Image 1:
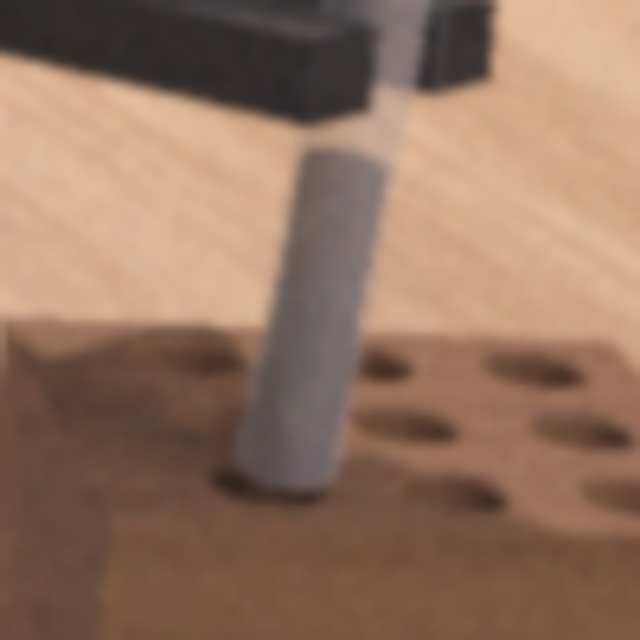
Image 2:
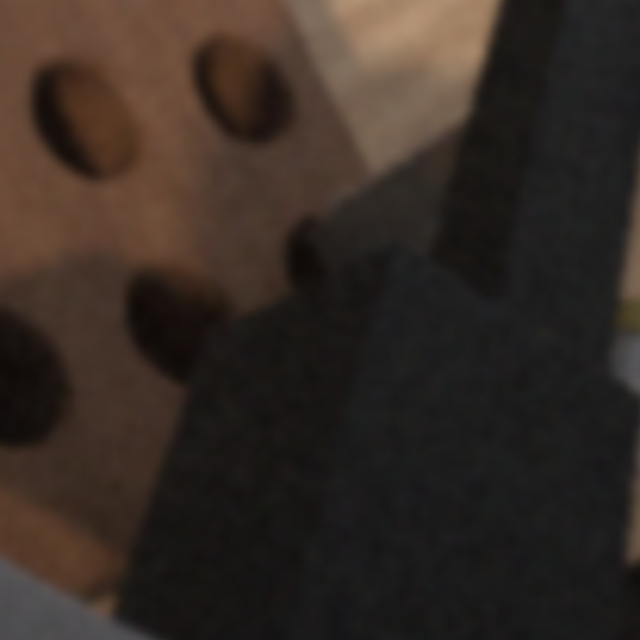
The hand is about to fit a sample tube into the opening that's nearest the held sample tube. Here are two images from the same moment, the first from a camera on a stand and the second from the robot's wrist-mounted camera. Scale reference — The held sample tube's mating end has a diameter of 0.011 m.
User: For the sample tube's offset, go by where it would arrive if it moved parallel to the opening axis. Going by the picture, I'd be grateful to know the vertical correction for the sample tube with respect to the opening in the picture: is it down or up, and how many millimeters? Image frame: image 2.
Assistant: Down, 1.1 mm
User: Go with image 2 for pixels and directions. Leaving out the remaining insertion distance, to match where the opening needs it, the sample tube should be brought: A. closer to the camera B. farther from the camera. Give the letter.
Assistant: A
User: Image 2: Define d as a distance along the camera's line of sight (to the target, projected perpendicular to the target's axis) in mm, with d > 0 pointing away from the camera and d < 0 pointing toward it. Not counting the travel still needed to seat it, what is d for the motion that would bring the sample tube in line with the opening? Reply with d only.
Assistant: -1.6
